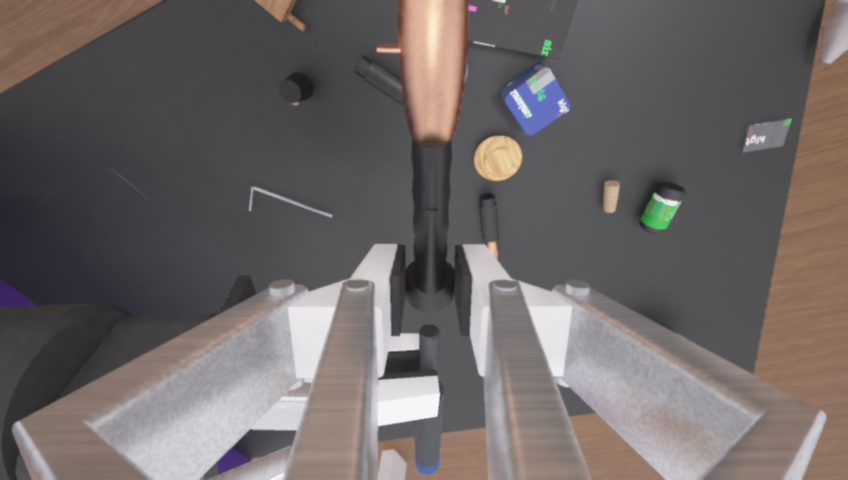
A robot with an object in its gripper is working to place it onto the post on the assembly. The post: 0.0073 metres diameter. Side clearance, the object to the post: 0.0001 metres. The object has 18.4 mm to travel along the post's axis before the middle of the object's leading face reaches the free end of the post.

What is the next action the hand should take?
It's lined up and straight, so slide it straight on.

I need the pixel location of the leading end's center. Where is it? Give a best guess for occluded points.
(429, 294)

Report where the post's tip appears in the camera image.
(429, 330)

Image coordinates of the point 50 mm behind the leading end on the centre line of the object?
(431, 145)

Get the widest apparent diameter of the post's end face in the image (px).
16 px

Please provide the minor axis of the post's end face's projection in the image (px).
13 px

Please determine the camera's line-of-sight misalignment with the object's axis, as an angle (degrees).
43.9 degrees

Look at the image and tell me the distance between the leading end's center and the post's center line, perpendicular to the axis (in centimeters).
0.00 cm
